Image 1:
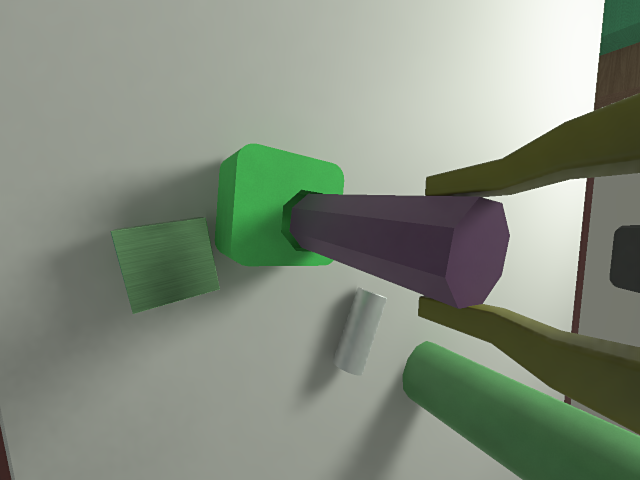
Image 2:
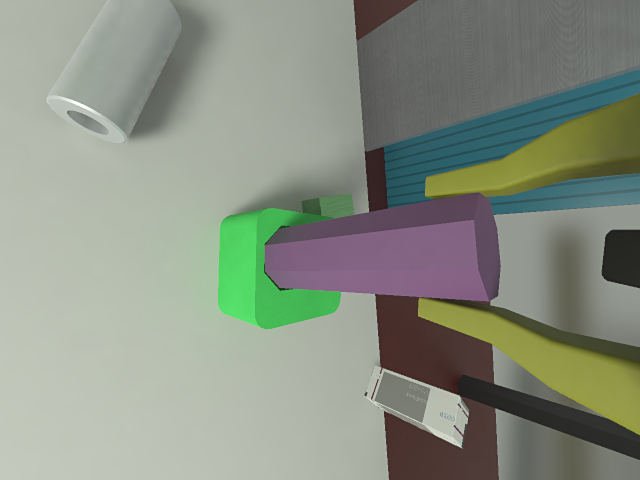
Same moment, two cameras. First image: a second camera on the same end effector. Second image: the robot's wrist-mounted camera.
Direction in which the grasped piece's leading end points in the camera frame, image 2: [-0.73, 0.09, 0.68]
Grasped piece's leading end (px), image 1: (314, 221)
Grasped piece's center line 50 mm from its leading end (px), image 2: (355, 254)
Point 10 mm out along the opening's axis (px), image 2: (301, 258)
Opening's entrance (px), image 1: (309, 221)
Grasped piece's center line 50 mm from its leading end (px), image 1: (365, 232)
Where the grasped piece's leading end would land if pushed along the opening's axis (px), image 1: (313, 221)
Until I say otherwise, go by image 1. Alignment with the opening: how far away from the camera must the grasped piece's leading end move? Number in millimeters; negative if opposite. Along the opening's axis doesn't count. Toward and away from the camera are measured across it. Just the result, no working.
-3
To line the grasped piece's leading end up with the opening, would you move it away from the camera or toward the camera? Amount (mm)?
Toward, 3 mm
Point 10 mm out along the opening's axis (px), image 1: (317, 222)
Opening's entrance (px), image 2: (291, 257)
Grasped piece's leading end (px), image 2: (288, 258)
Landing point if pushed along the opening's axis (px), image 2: (287, 257)
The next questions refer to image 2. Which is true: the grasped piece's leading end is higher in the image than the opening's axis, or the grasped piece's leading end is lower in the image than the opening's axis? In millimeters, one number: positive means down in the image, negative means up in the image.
0
